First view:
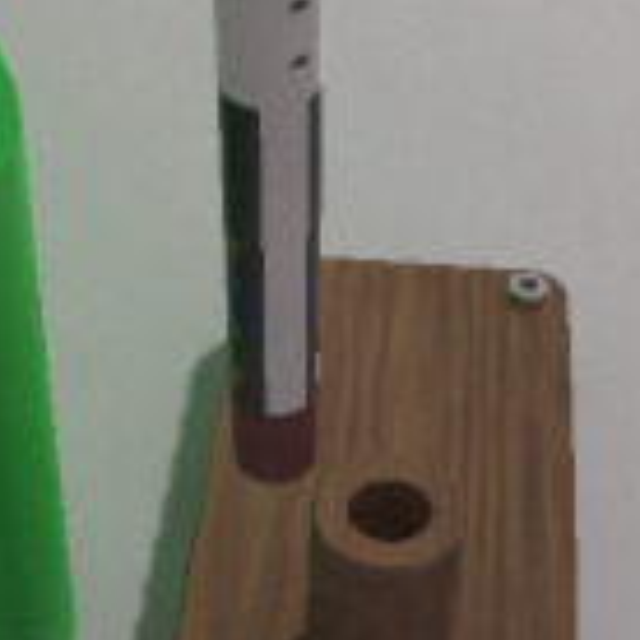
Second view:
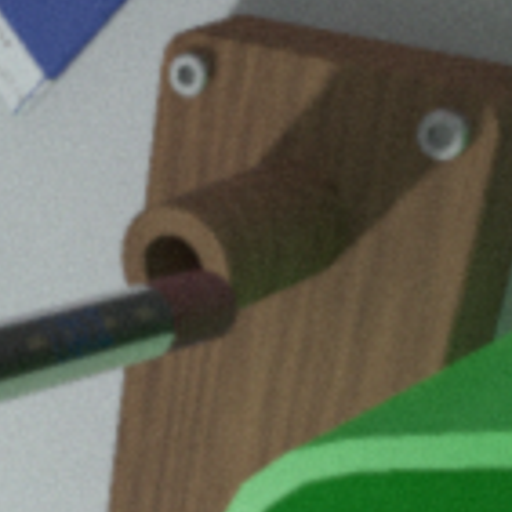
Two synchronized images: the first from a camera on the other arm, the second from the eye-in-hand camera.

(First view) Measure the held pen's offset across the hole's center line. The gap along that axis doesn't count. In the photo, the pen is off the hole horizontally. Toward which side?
The left side
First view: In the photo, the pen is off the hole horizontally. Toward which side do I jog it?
The right side
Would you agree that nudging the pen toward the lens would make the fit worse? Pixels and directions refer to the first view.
Yes
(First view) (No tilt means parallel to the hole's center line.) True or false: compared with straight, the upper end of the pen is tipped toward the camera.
True
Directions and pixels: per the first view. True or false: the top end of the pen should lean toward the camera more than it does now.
False
